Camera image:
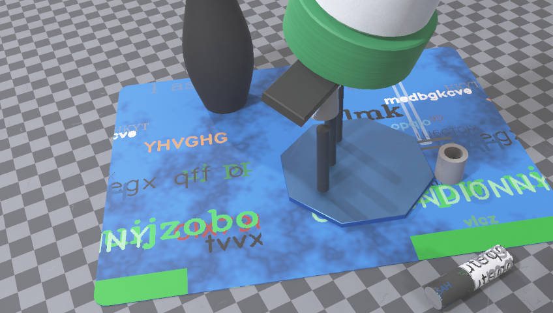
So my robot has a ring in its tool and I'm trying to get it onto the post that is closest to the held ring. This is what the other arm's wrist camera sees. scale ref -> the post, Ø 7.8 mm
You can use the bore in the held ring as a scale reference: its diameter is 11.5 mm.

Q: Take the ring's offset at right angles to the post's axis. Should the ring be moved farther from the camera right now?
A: No
